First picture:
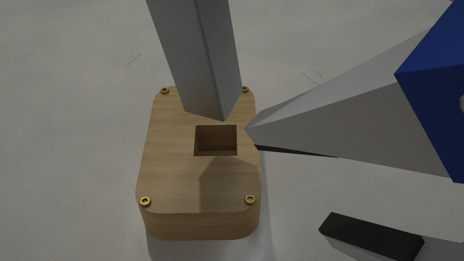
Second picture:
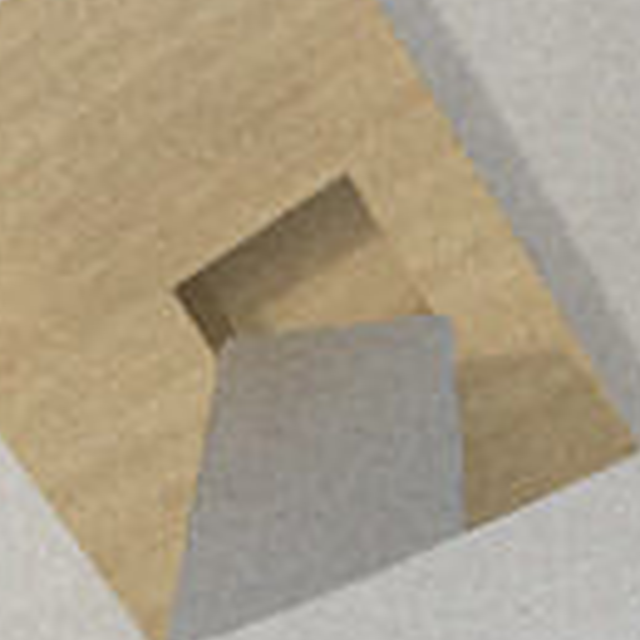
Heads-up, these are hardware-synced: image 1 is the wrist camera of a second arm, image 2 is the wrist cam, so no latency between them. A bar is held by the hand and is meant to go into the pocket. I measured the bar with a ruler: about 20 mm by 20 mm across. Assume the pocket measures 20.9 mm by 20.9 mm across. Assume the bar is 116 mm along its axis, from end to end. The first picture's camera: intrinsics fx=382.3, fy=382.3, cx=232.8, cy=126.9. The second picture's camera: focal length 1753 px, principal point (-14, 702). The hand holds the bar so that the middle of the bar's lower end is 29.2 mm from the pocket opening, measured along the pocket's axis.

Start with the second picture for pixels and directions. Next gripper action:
Tilt the bar's back end 4 deg to the right and 8 deg toward the viewer, pivoting on its tip. Turn it 26 deg anticlockwise, as seen from its back end. Move the bar 2 mm to the left and 3 mm toward the viewer. Then push it straight in.
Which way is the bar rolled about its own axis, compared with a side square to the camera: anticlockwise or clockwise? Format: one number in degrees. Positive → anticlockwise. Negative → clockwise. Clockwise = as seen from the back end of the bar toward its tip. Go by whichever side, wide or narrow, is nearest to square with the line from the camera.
+7
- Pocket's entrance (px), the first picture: (215, 139)
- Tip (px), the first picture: (213, 99)
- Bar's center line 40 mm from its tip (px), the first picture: (194, 22)
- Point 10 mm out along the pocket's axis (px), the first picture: (214, 125)
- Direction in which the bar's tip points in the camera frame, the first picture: [0.14, 0.63, 0.77]
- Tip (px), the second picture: (343, 429)
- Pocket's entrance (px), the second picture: (310, 316)
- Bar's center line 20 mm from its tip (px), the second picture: (338, 543)
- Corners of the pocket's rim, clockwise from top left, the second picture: (170, 288), (346, 171), (452, 343), (277, 449)
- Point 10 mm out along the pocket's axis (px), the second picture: (313, 342)
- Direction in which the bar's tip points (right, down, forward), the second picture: [0.18, -0.58, 0.79]
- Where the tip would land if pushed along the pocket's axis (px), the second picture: (333, 340)
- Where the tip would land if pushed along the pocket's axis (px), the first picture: (216, 145)
